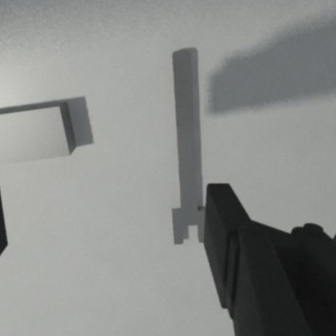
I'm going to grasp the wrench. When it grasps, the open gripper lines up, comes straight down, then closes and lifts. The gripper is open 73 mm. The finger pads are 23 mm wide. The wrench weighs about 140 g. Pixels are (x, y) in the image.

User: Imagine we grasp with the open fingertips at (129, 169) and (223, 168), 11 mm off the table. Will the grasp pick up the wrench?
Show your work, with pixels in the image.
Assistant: Way in: clear.
Between the pads: nothing. They close 3 mm short of it.
Answer: No
